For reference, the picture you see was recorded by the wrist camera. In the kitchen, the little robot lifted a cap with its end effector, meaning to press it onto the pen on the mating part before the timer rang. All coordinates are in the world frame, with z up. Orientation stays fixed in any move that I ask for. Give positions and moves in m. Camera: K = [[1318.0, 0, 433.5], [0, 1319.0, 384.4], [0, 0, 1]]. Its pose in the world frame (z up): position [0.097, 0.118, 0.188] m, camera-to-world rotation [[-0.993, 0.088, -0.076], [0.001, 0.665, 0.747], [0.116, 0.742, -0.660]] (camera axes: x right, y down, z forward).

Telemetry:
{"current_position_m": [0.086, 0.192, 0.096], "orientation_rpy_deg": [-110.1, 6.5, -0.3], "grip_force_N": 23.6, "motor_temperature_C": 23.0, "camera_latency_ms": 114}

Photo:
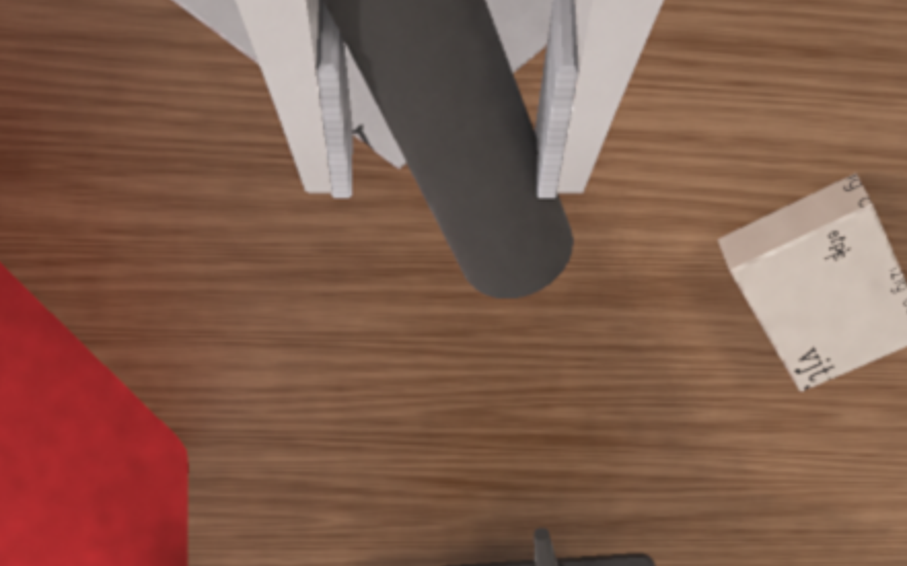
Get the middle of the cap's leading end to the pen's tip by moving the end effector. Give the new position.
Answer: [0.081, 0.241, 0.095]

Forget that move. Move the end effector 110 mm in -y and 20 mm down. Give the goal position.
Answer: [0.086, 0.082, 0.076]
